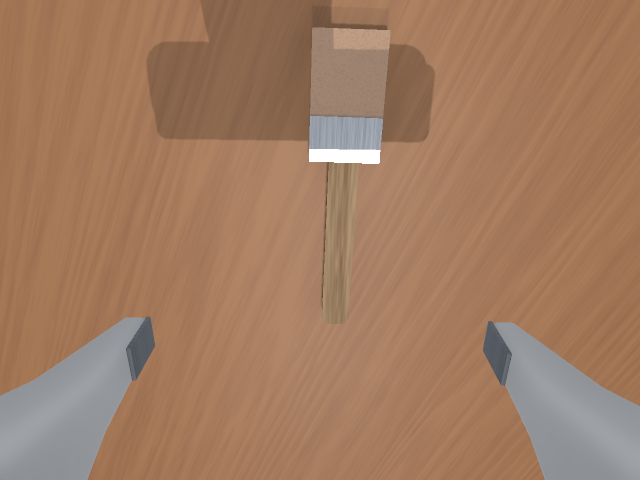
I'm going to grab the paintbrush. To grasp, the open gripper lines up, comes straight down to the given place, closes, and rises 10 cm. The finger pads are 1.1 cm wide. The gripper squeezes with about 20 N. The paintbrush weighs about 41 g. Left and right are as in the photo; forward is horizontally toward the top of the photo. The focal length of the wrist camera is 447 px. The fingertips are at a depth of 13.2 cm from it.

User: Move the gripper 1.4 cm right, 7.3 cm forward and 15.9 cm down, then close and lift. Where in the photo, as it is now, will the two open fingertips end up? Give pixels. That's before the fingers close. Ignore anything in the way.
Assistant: [258, 53] and [435, 55]

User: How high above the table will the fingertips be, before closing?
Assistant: 0.3 cm

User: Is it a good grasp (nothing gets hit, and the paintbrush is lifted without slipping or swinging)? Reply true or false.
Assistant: true
